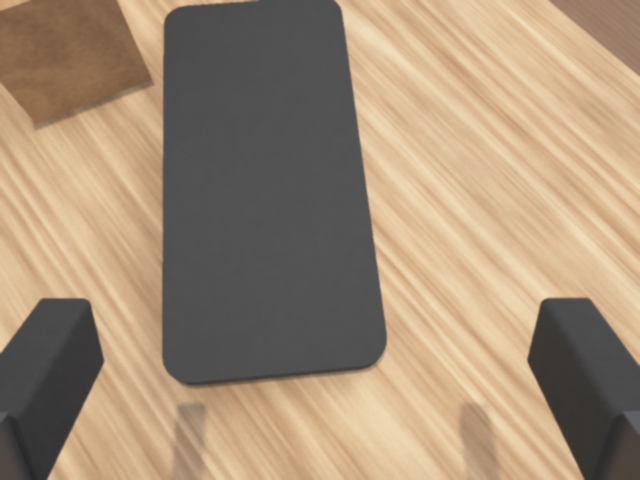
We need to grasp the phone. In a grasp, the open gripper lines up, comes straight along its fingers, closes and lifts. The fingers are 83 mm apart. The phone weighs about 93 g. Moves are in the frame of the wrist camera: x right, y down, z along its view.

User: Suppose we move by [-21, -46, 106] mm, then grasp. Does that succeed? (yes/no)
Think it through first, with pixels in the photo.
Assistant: Open fingertips: [155, 165] and [372, 165]
Their height above the table: 10 mm
Way in: clear.
The fingers overlap it by 8 mm from their tips.
Width at the pads: 77 mm
Once gripped, the pads press on it about 5° from head-on.
Weight: about 93 g
Center of mass: [264, 168]
The pads can hold that.
Answer: yes
